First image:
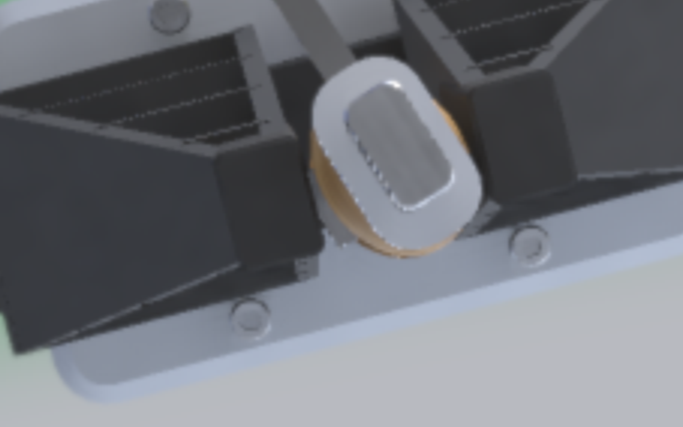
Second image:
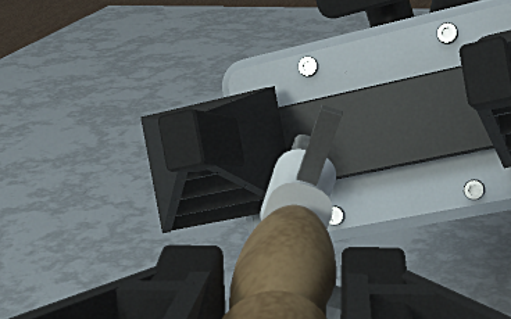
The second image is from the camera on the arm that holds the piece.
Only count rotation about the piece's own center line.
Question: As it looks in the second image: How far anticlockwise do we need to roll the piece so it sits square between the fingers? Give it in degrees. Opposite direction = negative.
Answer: 18

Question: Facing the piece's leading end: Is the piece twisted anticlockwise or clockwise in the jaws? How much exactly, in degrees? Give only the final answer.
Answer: 18° anticlockwise

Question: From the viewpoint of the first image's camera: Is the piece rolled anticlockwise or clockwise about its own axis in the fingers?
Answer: anticlockwise
